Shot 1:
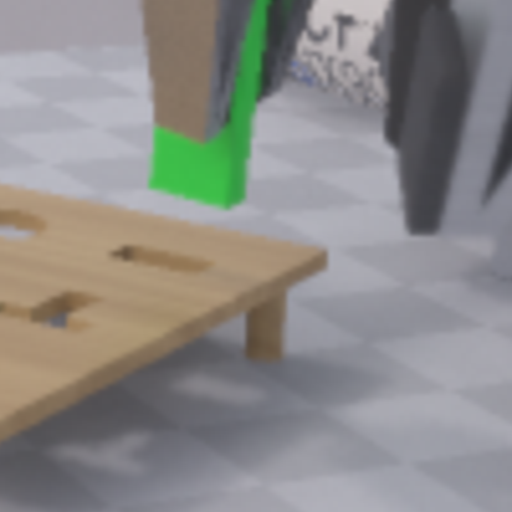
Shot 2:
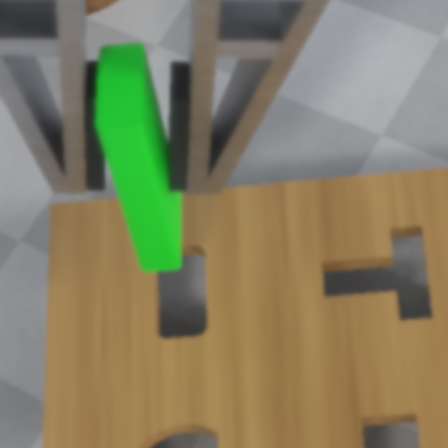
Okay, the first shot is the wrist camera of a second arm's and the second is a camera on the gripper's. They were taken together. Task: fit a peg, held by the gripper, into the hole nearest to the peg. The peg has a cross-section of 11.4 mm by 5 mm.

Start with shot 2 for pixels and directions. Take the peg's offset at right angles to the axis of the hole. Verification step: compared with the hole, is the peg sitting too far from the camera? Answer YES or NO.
YES

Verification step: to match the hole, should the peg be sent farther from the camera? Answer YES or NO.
NO

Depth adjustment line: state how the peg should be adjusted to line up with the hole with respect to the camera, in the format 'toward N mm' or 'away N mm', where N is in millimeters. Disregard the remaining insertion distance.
toward 4 mm

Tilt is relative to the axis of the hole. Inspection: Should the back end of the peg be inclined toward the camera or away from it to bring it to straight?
The back end should be inclined 3° toward the camera.

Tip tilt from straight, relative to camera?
3° toward the camera.
